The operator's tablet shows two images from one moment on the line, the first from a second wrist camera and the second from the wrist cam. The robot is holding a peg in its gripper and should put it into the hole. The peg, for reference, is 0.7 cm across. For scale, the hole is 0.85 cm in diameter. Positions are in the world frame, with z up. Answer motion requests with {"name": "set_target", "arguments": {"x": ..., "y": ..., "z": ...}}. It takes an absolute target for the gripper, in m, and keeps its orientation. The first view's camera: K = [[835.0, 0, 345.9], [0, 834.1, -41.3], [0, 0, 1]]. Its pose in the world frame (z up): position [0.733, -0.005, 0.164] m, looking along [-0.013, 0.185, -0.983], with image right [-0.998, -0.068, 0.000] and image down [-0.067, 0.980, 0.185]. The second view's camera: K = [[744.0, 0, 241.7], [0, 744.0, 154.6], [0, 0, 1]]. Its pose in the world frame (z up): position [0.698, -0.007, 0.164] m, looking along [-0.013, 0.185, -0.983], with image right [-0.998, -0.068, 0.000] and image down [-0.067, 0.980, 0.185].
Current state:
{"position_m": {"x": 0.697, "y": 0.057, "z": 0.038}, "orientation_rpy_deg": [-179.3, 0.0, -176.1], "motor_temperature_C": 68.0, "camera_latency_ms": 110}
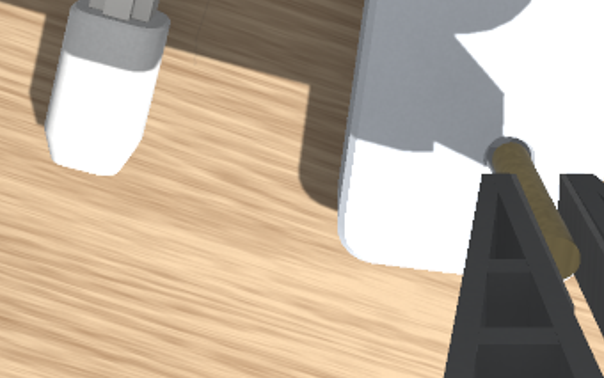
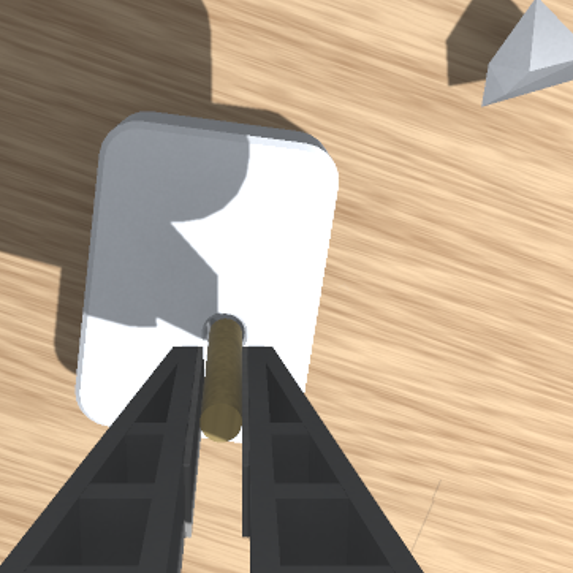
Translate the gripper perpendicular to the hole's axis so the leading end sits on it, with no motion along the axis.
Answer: {"name": "set_target", "arguments": {"x": 0.697, "y": 0.057, "z": 0.038}}
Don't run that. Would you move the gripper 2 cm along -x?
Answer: {"name": "set_target", "arguments": {"x": 0.677, "y": 0.057, "z": 0.038}}
